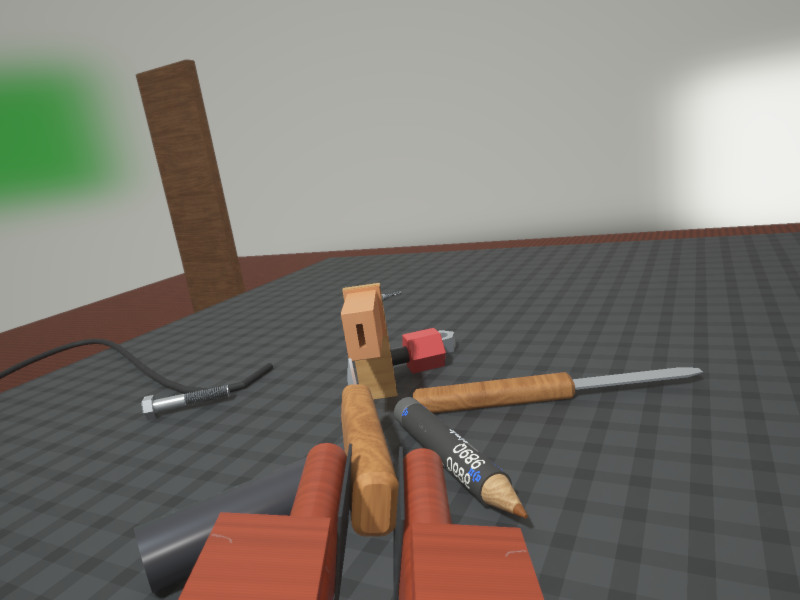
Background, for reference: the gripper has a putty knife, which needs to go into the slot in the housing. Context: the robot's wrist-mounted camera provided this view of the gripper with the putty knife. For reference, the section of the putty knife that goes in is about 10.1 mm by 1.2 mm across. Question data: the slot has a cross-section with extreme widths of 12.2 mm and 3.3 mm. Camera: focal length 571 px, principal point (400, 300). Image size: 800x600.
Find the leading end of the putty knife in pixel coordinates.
(348, 365)

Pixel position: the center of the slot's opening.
(361, 335)

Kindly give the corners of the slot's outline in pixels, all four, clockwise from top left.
(355, 324), (362, 323), (366, 347), (359, 348)

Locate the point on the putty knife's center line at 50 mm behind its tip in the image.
(353, 393)

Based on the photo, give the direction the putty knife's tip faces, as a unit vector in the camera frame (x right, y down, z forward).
[-0.13, -0.11, 0.99]

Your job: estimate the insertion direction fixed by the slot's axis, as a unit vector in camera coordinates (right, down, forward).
[-0.01, -0.25, 0.97]

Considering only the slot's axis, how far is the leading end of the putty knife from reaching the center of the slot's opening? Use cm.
0.4 cm

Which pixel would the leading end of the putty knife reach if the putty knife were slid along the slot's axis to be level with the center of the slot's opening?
(349, 362)

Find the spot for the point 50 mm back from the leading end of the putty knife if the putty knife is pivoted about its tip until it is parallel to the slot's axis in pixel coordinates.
(338, 411)

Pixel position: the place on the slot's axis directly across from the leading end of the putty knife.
(360, 338)

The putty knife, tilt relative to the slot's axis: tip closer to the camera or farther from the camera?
Farther

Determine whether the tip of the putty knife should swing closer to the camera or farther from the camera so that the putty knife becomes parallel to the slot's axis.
Closer

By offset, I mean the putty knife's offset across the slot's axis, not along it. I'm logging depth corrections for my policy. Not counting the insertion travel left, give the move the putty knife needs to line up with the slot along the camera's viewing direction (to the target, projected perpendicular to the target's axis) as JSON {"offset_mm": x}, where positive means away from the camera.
{"offset_mm": -14}

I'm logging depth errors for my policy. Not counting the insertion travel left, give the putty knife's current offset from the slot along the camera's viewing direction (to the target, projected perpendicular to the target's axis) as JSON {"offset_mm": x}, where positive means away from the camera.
{"offset_mm": 14}

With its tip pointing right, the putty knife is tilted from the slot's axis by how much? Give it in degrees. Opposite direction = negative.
-5

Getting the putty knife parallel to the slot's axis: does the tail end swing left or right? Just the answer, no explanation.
Left

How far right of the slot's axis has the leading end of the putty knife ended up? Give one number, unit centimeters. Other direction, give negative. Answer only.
-0.3

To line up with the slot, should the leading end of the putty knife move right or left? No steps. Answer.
Right

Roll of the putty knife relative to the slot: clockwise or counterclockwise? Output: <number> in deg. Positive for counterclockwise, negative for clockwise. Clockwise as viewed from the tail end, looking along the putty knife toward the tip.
-12

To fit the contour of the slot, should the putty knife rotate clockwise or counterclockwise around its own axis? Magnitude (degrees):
Counterclockwise, 12°
